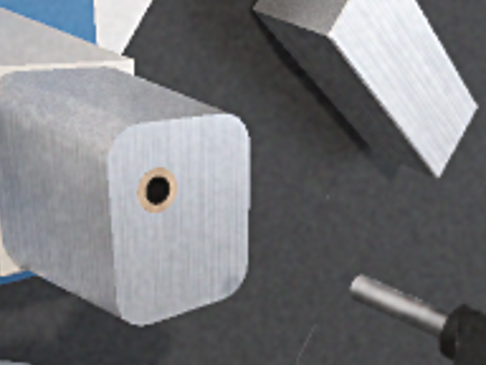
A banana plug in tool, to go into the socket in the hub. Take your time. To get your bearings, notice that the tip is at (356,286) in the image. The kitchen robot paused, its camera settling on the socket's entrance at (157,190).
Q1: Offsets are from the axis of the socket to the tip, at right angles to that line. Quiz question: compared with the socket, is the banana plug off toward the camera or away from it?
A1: Away from it

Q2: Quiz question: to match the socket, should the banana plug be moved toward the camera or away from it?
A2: Toward it

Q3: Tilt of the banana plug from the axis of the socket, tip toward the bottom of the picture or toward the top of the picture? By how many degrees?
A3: 0 degrees
